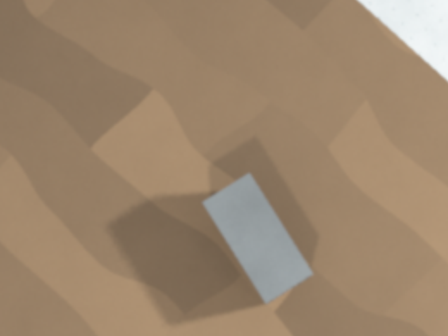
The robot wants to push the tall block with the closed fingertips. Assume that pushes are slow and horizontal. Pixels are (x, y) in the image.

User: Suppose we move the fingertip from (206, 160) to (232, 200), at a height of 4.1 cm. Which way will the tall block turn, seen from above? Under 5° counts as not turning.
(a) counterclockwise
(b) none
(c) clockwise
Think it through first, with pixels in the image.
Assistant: In the image, it goes mostly down.
The center of mass is at (258, 242).
The push's line passes through the center of mass.
Pushing down, through the center of mass, slides it with almost no turn.
Answer: b
